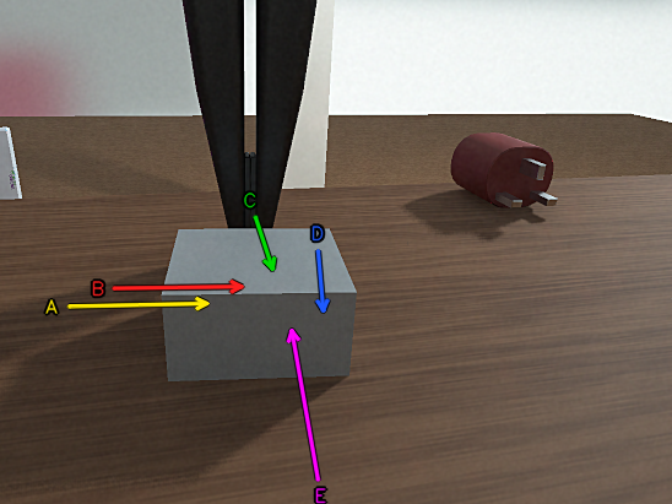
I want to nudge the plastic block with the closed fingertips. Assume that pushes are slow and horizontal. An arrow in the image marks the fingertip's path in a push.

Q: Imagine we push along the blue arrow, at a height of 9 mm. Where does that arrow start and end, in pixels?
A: From [318, 251] to [323, 310]

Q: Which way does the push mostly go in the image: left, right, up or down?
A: down

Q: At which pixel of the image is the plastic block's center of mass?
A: [257, 296]

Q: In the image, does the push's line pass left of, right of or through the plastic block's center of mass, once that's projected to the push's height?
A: Right of it

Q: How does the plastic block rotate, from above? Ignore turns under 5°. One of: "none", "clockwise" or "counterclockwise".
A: clockwise
